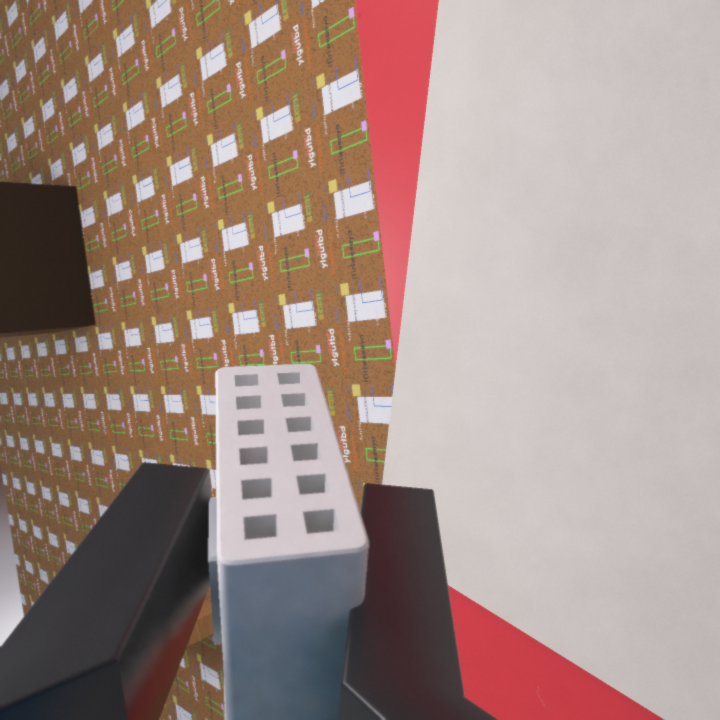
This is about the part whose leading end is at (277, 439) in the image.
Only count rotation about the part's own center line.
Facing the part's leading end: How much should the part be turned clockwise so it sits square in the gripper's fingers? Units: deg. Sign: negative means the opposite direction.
+16

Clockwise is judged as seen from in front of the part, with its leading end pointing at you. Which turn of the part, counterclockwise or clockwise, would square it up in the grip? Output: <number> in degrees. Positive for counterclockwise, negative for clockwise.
-16
